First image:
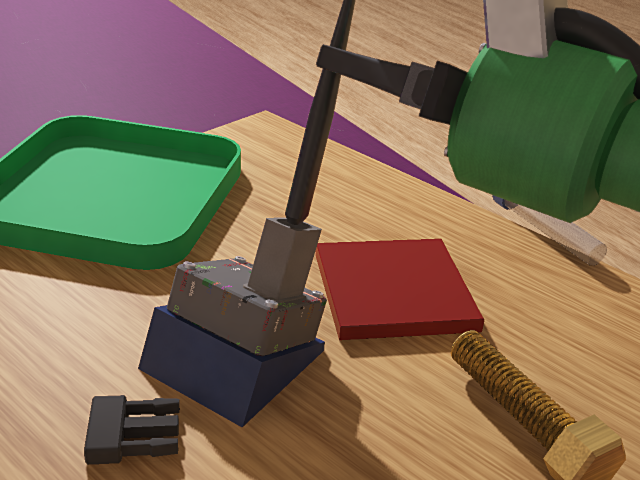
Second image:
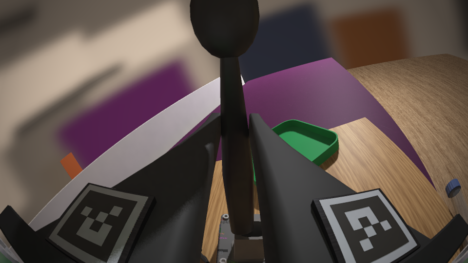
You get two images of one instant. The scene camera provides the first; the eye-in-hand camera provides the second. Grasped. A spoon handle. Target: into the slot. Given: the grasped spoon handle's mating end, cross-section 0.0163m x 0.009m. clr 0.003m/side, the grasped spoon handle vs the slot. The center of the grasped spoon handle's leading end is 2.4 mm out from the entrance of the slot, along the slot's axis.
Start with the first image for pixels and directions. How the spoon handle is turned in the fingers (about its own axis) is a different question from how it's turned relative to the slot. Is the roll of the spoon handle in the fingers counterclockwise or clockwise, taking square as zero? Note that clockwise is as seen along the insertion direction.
Counterclockwise
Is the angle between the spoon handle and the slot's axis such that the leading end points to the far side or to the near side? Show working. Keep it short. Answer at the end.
If it were straight, the spoon handle would be seen about 79° from end-on
It's seen about 75° from end-on
Its back end leans 79 - 75 = 4° to the near side, so its leading end points to the far side
Answer: Far side
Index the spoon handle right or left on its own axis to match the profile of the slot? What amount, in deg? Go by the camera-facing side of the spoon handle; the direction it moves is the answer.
Left, 9 degrees
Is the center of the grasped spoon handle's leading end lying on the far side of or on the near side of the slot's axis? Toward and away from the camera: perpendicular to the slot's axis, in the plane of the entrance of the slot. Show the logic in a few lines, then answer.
The first image: leading end at (294, 222), slot at (294, 223)
The second image: leading end at (242, 231), slot at (252, 228)
Let g be the gap along the axis, d the offset away from the first image's camera, and s the offset to the right in the first image
s ≈ -0.1 mm
In the first image it looks 0.7 mm out along the axis: 0.98 g + 0.19 d = 0.7
In the second image it looks -6.6 mm across the axis (right is positive): 0.77 d + 0.64 s = -6.6
Solving: g = 2.4 mm, d = -8.5 mm
Answer: Near side
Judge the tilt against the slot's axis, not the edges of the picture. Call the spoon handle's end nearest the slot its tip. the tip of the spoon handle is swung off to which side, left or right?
right
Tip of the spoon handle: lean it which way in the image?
Left
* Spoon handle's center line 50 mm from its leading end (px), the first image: (319, 123)
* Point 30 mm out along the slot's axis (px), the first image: (311, 166)
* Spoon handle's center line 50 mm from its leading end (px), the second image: (238, 179)
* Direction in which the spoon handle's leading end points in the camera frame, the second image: [0.07, 0.91, 0.40]
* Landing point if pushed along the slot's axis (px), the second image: (242, 233)
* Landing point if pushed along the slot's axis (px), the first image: (293, 226)
